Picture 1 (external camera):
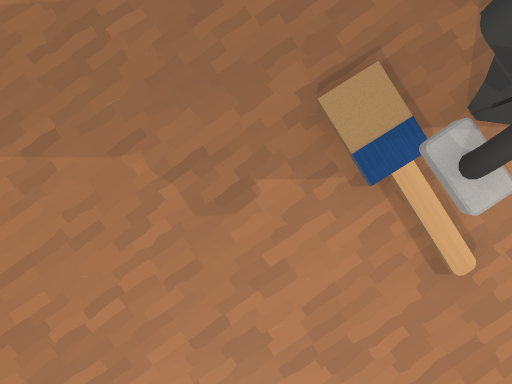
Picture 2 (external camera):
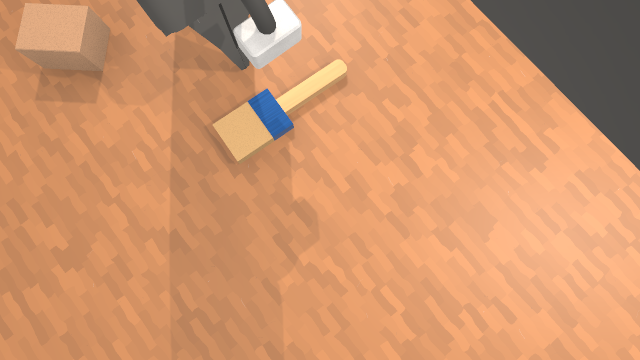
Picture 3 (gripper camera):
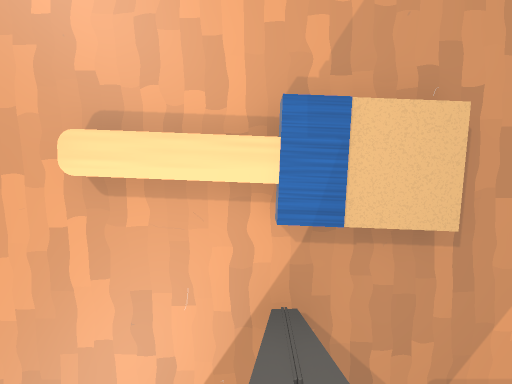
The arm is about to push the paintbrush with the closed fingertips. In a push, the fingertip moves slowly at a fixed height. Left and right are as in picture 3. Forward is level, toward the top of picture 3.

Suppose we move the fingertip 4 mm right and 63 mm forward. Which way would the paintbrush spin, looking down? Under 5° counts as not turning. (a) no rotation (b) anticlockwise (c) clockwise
a

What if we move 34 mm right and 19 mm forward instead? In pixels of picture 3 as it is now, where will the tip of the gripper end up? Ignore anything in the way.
[363, 277]
